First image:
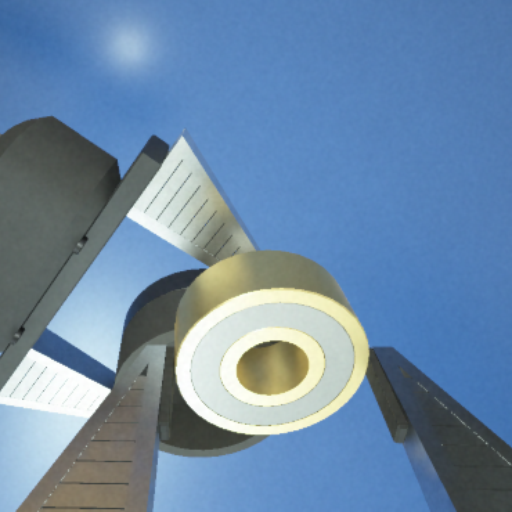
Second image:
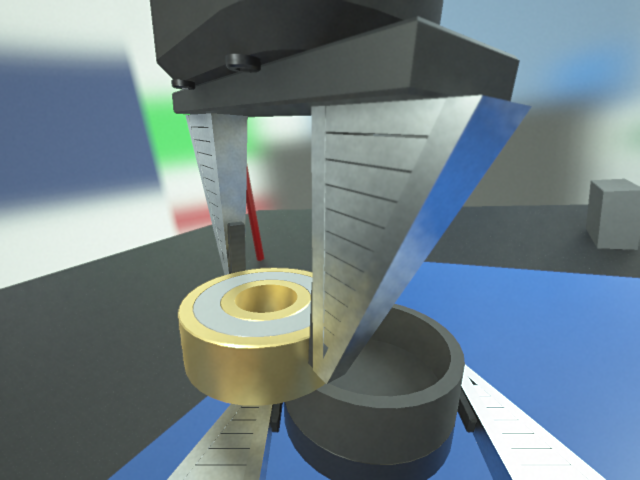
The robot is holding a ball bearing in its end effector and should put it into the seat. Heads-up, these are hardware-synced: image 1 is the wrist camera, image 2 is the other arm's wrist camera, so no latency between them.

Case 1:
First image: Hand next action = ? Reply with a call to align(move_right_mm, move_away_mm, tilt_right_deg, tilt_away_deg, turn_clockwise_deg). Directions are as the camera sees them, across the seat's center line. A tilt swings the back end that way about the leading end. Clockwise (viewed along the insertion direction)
align(-16.9, 22.7, 0, 0, 0)
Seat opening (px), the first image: [205, 396]
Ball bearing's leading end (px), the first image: [260, 323]
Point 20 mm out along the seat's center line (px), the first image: [210, 472]
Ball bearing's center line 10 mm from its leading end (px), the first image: [268, 354]
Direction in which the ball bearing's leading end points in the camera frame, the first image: [-0.03, -0.39, 0.92]
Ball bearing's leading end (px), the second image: [268, 344]
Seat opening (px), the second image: [369, 339]
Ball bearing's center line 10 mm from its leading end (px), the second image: [267, 311]
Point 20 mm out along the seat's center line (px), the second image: [373, 273]
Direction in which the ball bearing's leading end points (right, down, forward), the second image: [-0.01, 0.96, 0.28]
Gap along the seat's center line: 0.1 mm
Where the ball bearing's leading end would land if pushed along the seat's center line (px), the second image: [268, 345]
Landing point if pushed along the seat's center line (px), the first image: [260, 322]
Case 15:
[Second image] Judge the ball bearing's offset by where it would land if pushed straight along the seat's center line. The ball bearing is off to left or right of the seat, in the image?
Left
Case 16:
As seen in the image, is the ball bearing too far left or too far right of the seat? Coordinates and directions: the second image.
Too far left
